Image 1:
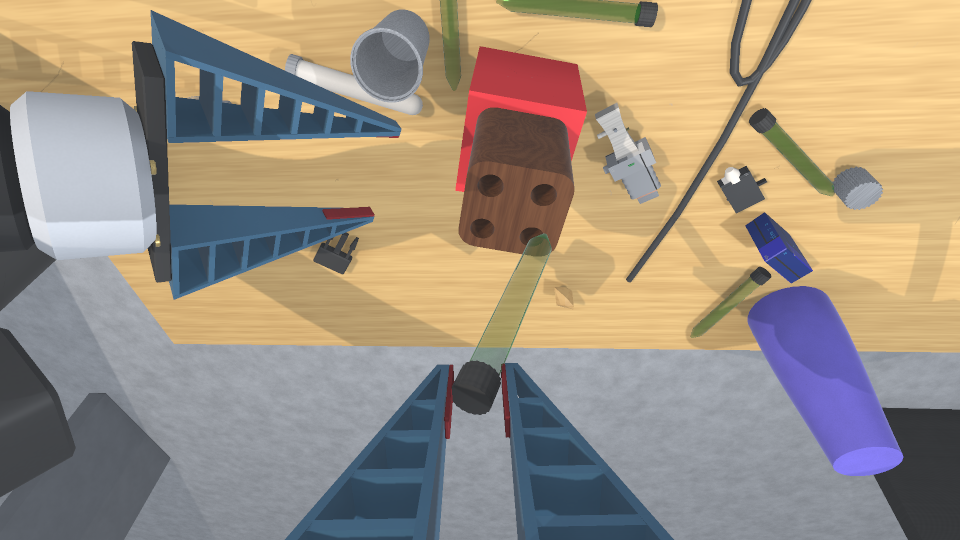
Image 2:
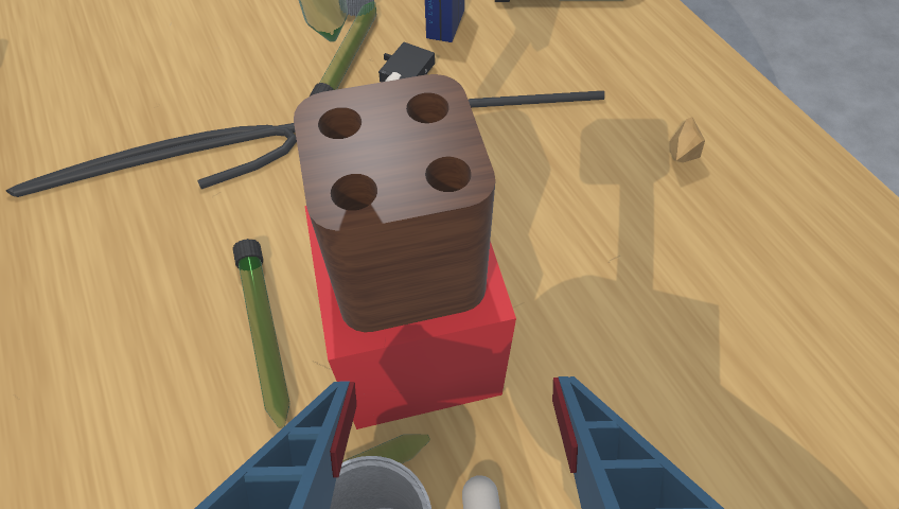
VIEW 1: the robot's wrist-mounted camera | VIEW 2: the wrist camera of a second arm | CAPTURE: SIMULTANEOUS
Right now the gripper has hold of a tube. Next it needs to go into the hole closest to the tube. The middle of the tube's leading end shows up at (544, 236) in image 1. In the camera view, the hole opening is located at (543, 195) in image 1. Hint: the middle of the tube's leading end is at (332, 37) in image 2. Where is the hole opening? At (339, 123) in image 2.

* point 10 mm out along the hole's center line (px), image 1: (544, 207)
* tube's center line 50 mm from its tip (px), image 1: (511, 309)
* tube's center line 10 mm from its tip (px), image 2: (324, 10)
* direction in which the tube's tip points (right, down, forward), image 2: [-0.02, 0.28, 0.96]
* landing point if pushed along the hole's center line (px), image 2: (348, 120)
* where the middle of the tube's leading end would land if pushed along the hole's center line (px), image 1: (543, 199)
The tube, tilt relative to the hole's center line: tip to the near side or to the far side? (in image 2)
far side
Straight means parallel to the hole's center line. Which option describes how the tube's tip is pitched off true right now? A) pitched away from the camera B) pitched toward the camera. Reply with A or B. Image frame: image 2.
A
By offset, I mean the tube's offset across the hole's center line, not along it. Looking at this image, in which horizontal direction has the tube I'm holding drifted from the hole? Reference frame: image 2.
To the right.
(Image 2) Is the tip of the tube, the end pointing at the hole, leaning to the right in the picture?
Yes
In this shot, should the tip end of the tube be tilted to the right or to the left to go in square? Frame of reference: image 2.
It should be tilted to the left.
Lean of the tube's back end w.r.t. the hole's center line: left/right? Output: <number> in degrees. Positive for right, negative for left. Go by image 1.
-14
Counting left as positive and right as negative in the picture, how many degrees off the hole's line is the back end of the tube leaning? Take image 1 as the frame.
14°
